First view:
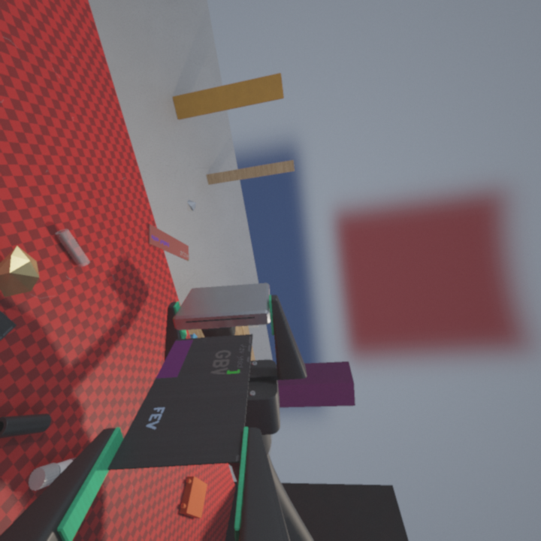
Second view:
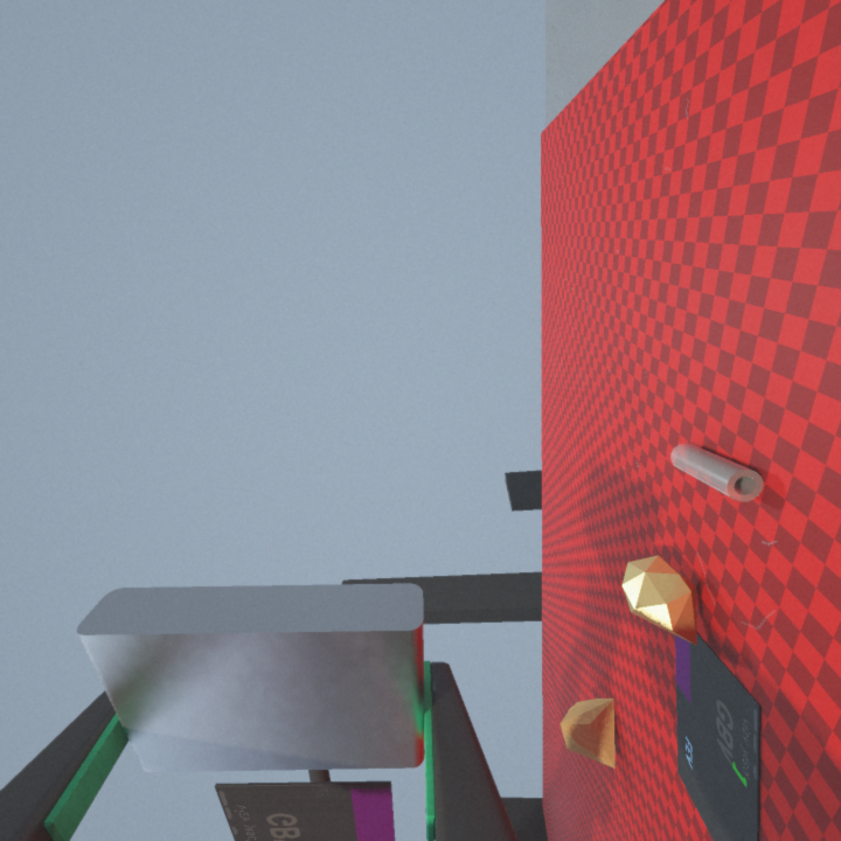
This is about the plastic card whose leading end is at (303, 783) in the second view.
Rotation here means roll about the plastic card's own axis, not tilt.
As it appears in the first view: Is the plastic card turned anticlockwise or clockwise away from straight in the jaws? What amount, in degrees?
anticlockwise, 5 degrees

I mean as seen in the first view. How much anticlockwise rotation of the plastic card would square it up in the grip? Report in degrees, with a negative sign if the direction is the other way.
-5

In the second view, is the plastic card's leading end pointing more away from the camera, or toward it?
toward
